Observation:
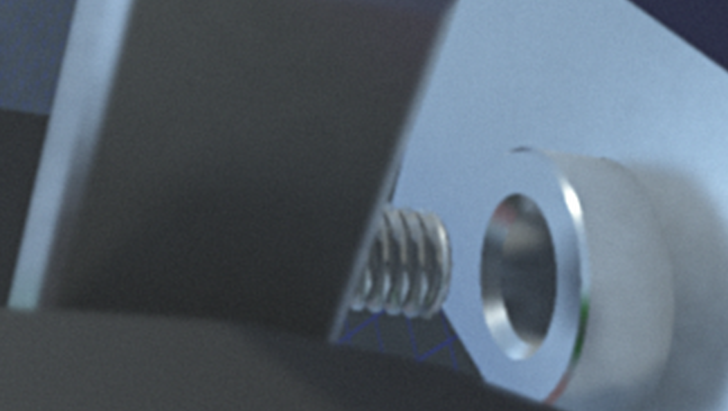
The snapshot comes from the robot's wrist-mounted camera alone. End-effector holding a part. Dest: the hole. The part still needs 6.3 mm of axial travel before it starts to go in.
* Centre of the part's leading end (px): (430, 263)
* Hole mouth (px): (516, 274)
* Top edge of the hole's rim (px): (517, 208)
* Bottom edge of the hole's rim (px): (515, 342)
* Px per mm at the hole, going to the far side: 6.6
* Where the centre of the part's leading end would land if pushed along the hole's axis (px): (511, 275)

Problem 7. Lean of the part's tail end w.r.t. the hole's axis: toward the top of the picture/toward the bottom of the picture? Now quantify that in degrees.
0°

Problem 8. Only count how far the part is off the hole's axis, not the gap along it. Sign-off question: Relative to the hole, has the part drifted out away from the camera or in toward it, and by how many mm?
Out away from the camera, 0.8 mm

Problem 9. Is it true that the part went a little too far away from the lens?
Yes
